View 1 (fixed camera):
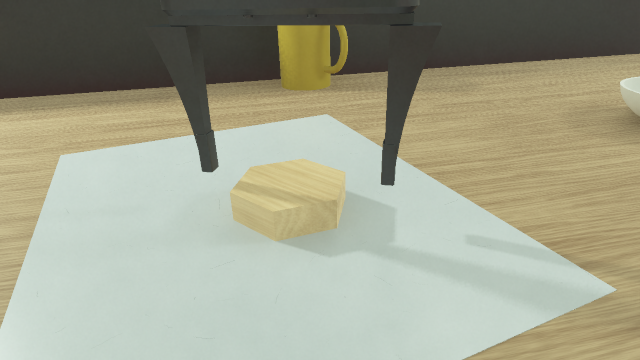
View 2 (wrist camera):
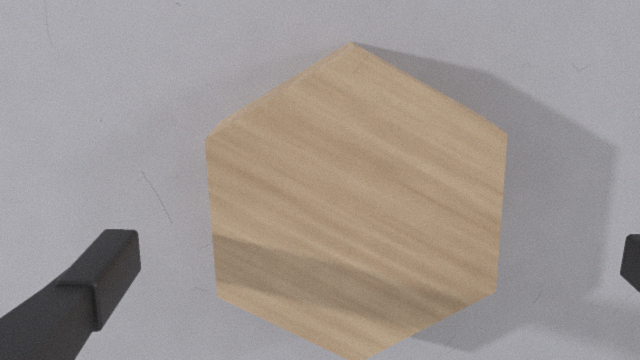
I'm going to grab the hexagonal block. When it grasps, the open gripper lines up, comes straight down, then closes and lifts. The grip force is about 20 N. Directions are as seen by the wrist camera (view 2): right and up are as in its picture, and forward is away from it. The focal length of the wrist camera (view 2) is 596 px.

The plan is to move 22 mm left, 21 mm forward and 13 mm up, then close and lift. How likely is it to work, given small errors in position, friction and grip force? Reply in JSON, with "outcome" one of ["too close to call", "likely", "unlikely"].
{"outcome": "likely"}
